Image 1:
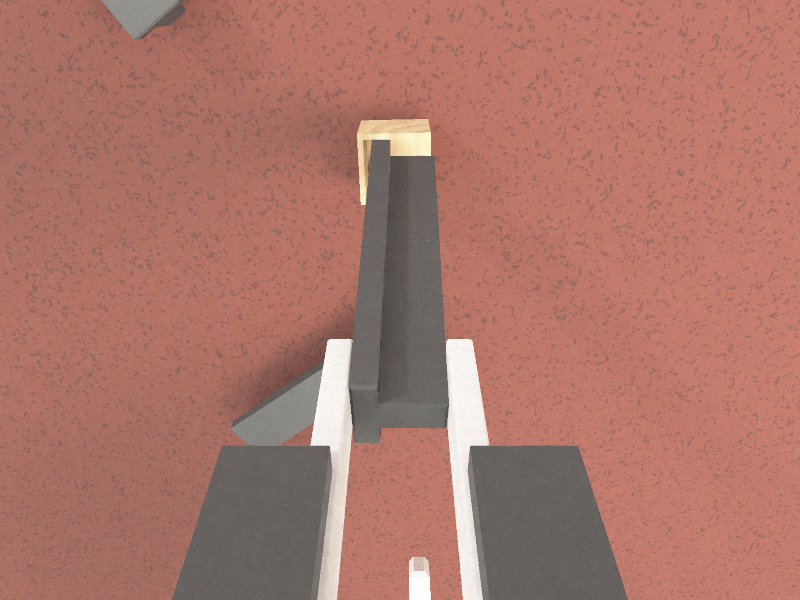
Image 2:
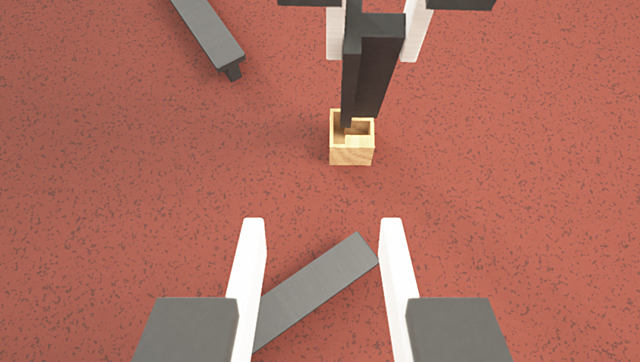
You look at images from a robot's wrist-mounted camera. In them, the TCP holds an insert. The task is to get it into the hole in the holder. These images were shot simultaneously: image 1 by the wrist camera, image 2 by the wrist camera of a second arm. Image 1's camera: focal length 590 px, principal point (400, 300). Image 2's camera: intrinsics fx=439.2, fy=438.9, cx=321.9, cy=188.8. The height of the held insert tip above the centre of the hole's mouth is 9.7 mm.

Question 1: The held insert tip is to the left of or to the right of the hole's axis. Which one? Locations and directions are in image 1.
right
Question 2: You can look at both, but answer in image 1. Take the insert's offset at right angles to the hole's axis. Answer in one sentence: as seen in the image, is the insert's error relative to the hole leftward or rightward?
Its error is rightward.
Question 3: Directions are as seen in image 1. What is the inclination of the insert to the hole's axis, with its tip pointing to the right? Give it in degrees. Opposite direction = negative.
+1
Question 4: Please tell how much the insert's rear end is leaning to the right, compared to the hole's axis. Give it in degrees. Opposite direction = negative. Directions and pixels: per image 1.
-1
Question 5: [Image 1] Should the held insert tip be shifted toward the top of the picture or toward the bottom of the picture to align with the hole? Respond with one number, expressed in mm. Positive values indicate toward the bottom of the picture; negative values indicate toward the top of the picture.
+3.7
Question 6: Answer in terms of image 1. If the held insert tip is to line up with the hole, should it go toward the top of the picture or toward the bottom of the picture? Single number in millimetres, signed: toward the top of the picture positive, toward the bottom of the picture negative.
-3.7
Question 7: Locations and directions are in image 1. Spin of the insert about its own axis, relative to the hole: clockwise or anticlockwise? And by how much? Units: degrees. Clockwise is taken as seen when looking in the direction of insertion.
1° clockwise
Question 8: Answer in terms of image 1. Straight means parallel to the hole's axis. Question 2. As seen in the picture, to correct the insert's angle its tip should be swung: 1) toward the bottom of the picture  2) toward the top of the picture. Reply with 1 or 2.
1
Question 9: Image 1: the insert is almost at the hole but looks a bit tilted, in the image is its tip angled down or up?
its tip is angled up.
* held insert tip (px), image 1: (403, 166)
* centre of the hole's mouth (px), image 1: (394, 169)
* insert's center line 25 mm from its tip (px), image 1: (402, 219)
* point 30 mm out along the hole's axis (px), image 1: (393, 202)
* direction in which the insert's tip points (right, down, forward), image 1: [0.01, -0.69, 0.72]
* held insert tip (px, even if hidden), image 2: (358, 110)
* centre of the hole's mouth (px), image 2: (351, 127)
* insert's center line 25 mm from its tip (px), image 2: (361, 93)
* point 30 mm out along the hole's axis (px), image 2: (355, 92)
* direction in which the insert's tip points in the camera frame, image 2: [0.03, 0.11, 0.99]
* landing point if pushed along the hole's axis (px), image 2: (357, 121)
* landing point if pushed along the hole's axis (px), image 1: (403, 157)
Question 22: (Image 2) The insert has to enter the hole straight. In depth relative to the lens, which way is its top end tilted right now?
Toward the lens
